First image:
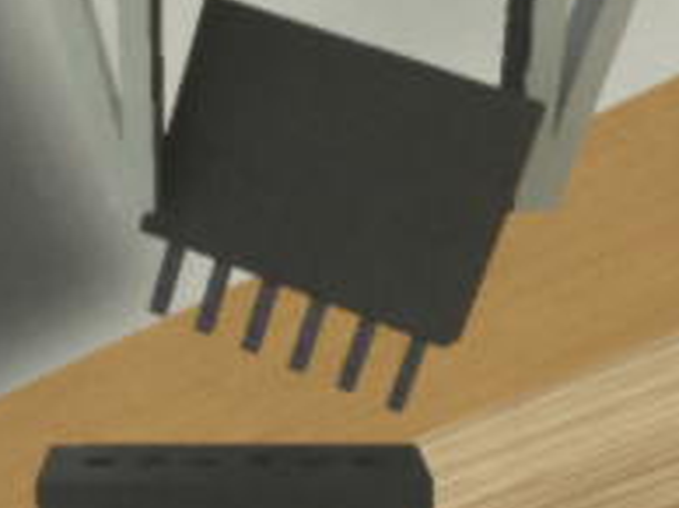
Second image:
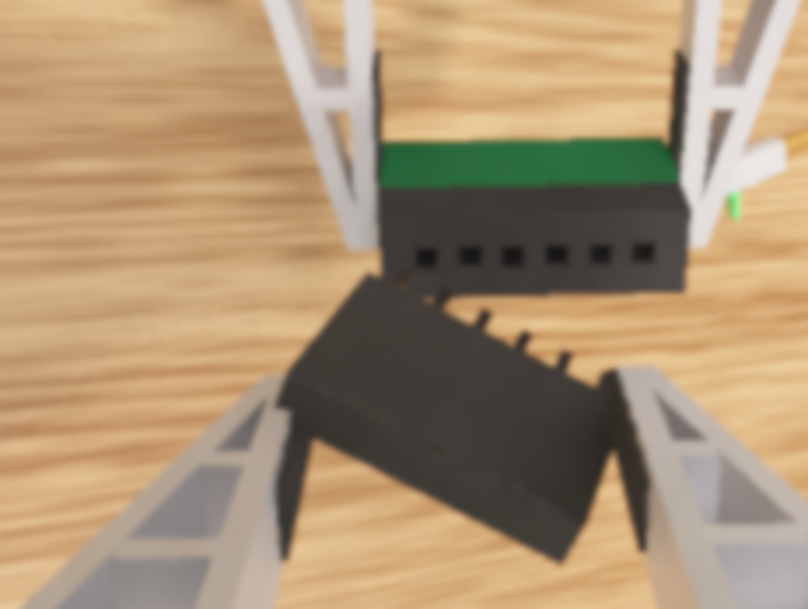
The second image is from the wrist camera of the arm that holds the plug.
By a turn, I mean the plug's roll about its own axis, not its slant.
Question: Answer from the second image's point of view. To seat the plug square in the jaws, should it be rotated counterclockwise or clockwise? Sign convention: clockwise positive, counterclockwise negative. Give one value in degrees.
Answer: -22.7
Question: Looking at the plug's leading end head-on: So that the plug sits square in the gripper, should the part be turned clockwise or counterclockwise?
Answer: Clockwise
